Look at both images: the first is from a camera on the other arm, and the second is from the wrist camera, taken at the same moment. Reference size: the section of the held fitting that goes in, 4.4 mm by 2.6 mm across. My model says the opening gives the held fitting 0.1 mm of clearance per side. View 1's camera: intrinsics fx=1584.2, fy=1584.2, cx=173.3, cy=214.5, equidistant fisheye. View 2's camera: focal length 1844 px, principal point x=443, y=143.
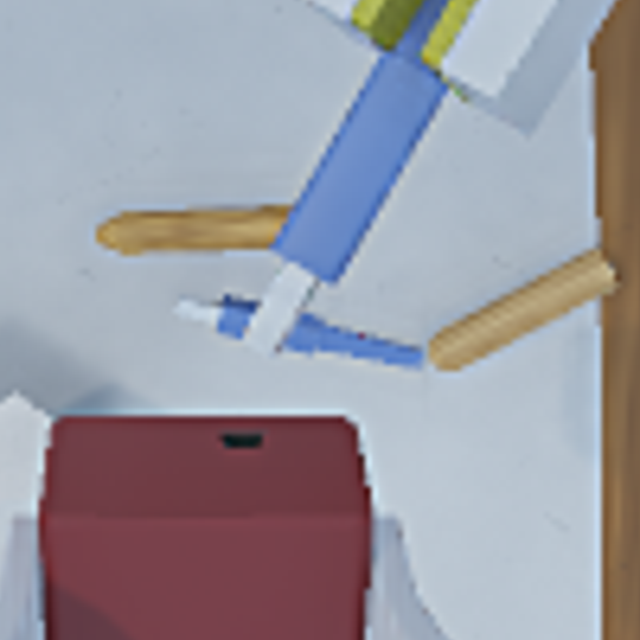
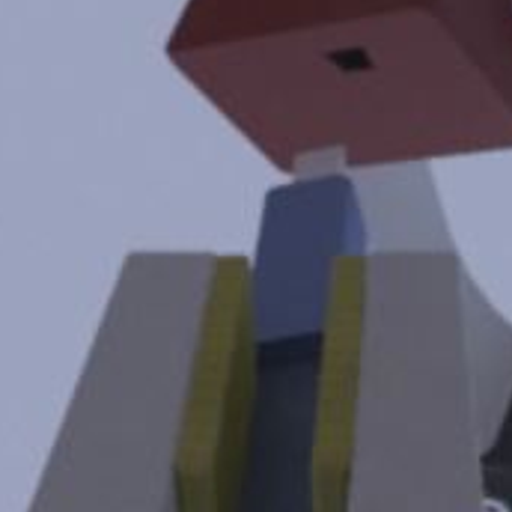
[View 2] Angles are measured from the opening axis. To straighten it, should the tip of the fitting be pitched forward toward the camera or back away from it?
The tip should be pitched forward toward the camera.
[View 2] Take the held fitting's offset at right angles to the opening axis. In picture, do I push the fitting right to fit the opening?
No
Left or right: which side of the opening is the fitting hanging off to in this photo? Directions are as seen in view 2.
right
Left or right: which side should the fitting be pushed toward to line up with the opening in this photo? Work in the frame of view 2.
left
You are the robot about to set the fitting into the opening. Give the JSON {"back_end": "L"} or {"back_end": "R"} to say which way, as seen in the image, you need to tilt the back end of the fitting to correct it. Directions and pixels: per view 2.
{"back_end": "L"}
